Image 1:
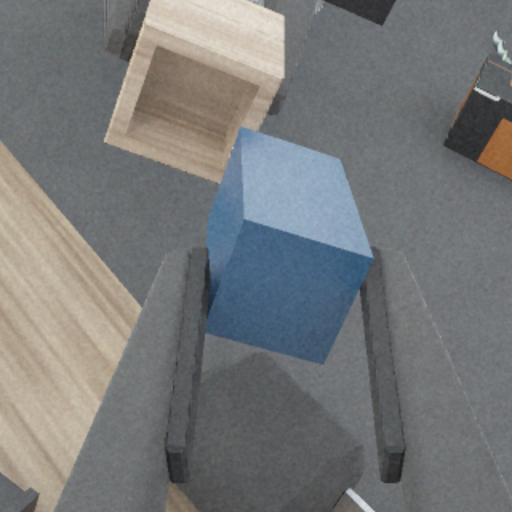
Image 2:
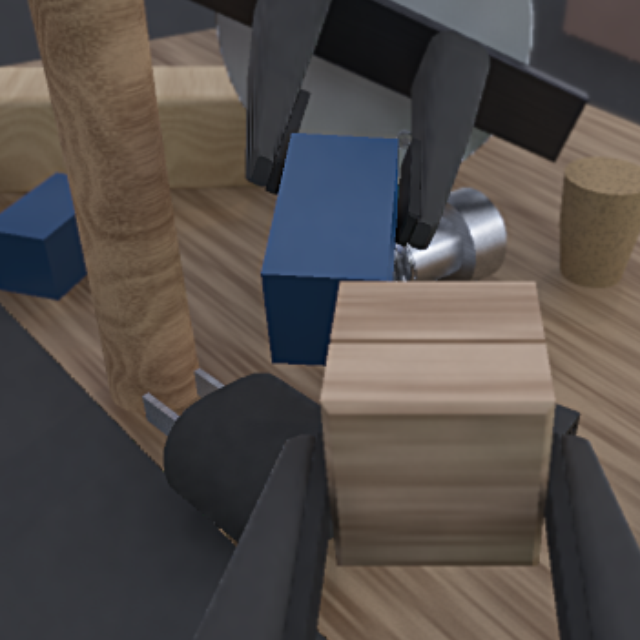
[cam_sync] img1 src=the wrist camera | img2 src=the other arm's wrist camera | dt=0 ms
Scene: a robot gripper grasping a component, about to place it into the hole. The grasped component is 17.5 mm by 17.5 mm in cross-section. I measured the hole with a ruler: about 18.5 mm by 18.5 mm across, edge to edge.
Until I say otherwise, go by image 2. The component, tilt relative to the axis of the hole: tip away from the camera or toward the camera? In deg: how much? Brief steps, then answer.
Tip at x=326, y=324
30 mm back along its center line: x=343, y=201
If it were straight, that would be at x=342, y=232
The difference has a component of 32.8 px toward the camera
At about 5.51 px/mm, that's 32.8 / 5.51 = 6.0 mm
Its back end leans asin(6.0 / 30) = 12° that way, so its tip points away from the camera
Answer: away, 12°
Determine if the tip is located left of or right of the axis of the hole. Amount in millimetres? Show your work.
Tip at x=326, y=324, hole at x=437, y=361
Gap along the axis ≈ 12.4 mm
Pushed straight in, it lands at x=317, y=371
Its miss has a component of 118.4 px left
Scale that way ≈ 7.38 px/mm
Offset = 118.4 / 7.38 = 16.0 mm
Answer: left, 16.0 mm
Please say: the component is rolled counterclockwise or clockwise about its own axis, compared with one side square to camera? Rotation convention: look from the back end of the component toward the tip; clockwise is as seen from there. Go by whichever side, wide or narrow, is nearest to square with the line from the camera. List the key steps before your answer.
Across its tip, its midline runs from x=266, y=320 to x=386, y=327
Square to the camera, that would run from x=266, y=314 to x=385, y=333
So it's rolled about 8° clockwise
Answer: clockwise
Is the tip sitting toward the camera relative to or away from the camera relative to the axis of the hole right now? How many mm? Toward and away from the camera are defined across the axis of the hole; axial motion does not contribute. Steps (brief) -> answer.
Image 2: tip at x=326, y=324, hole at x=437, y=361
Image 1: tip at x=272, y=189, hole at x=191, y=111
Let g be the gap along the axis, d the offset away from image 2's camera, and s the offset to the right in image 2
s ≈ -16.0 mm
In image 2 it looks 5.5 mm out along the axis: 0.55 g - 0.83 d - 0.1 s = 5.5
In image 1 it looks 10.0 mm out along the axis: 0.49 g + 0.87 d - 0.06 s = 10.0
Solving: g = 12.3 mm, d = 3.5 mm
Answer: away, 3.5 mm
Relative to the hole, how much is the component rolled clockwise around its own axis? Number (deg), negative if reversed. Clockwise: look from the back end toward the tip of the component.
-3
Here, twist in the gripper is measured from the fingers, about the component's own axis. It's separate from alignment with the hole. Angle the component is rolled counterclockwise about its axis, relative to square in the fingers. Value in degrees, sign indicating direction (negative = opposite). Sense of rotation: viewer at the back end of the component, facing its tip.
-20
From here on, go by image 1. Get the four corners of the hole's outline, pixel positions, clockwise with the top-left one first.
x=156, y=45, x=260, y=86, x=221, y=170, x=124, y=135
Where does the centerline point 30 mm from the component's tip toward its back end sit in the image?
x=283, y=275
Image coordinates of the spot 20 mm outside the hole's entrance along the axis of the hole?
x=179, y=174
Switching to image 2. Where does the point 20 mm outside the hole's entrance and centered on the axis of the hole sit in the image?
x=437, y=289
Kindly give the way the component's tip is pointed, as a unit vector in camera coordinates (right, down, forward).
[-0.02, 0.78, -0.63]
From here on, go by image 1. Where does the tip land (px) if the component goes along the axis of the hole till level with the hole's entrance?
x=273, y=151
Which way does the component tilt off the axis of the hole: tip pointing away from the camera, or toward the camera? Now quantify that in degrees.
away, 11°
